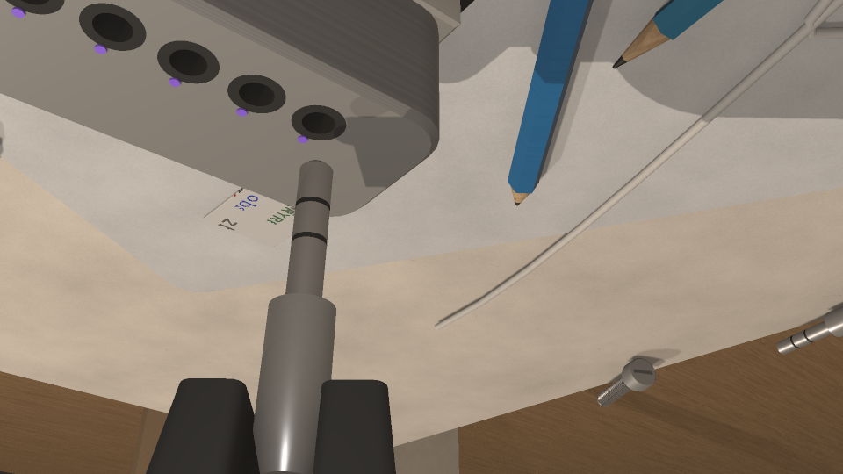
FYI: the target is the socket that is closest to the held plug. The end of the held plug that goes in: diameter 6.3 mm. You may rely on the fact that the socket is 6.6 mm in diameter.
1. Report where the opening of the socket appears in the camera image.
[318, 123]
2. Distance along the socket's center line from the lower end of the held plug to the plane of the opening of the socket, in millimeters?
9.2 mm
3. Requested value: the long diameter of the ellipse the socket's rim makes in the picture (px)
34
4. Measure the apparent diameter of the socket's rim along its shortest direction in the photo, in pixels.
21
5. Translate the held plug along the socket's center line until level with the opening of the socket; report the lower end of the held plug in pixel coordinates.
[320, 128]
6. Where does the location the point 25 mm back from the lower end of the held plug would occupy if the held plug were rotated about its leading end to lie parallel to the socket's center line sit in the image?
[305, 282]
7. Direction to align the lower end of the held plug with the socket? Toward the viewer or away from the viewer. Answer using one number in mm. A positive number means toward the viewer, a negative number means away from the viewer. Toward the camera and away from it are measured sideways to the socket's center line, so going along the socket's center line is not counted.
1.7
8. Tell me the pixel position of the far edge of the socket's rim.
[317, 133]
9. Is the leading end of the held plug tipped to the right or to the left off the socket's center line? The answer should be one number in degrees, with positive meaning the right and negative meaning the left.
0
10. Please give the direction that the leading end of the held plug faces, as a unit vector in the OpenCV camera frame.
[0.01, -0.86, 0.52]
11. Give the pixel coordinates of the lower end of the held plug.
[316, 166]
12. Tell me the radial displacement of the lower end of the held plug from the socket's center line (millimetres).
1.8
